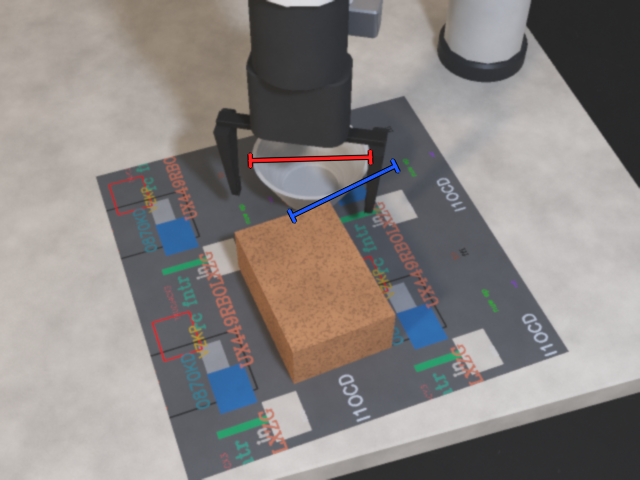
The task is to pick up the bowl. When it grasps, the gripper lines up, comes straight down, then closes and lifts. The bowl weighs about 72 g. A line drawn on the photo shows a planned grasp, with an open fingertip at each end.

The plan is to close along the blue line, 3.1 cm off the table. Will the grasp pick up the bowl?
No.
